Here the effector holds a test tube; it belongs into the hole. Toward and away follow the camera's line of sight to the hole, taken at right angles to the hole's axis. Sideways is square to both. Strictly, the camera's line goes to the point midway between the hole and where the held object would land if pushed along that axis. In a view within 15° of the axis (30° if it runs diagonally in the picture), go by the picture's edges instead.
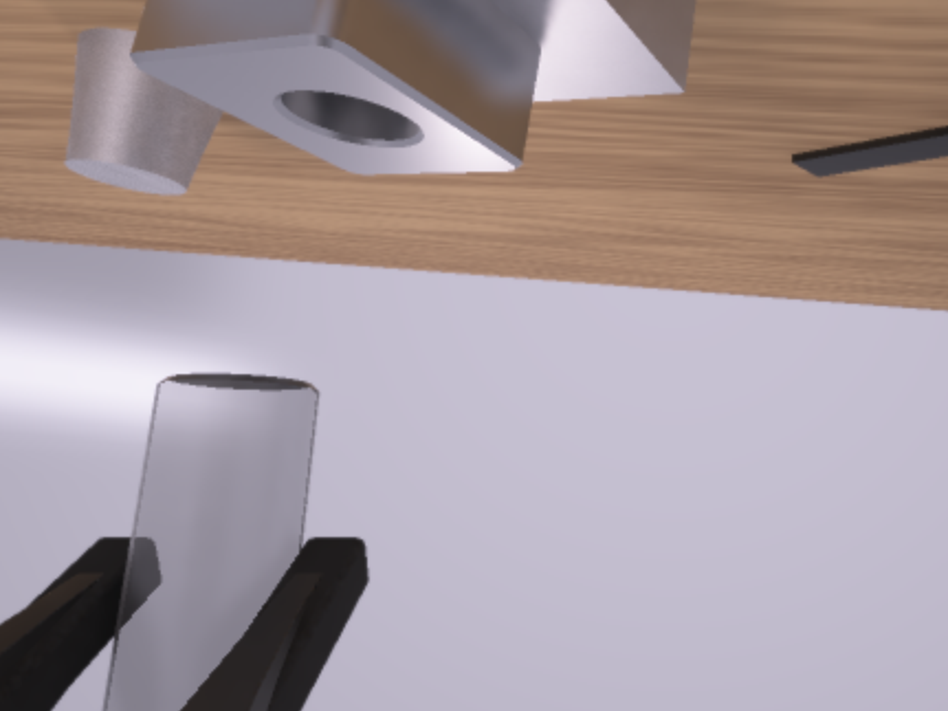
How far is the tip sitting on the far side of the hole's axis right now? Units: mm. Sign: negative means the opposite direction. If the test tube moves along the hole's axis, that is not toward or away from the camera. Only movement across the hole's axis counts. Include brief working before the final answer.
Tip at (241, 382), hole at (350, 121)
Gap along the axis ≈ 44.6 mm
Pushed straight in, it lands at (309, 98)
Its miss has a component of 12.4 px towards the camera
Scale that way ≈ 1.96 px/mm
Offset = 12.4 / 1.96 = 6.3 mm
So: -6.3
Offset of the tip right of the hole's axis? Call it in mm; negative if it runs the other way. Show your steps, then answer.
Tip at (241, 382), hole at (350, 121)
Gap along the axis ≈ 44.6 mm
Pushed straight in, it lands at (309, 98)
Its miss has a component of 45.4 px left
Scale that way ≈ 6.67 px/mm
Offset = 45.4 / 6.67 = 6.8 mm
So: -6.8
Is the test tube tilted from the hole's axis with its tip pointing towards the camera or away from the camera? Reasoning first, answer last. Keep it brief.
Tip at (241, 382)
30 mm back along its center line: (210, 605)
If it were straight, that would be at (189, 603)
The difference has a component of 3.5 px towards the camera
At about 1.47 px/mm, that's 3.5 / 1.47 = 2.4 mm
Its rear end leans asin(2.4 / 30) = 5° that way, so its tip points away from the camera
So: away
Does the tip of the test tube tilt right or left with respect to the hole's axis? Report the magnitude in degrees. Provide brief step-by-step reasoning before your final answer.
Tip at (241, 382)
30 mm back along its center line: (210, 605)
If it were straight, that would be at (189, 603)
The difference has a component of 21.8 px right
At about 8.15 px/mm, that's 21.8 / 8.15 = 2.7 mm
Its rear end leans asin(2.7 / 30) = 5° that way, so its tip points left
So: 5° left
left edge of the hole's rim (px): (279, 103)
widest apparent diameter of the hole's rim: 142 px
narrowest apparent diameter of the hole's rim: 41 px
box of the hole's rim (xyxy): [280, 93, 418, 145]
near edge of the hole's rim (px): (356, 100)
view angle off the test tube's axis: 83°
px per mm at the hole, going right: 6.4
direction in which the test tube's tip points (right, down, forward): [0.00, -0.96, 0.29]
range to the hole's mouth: 15.8 cm
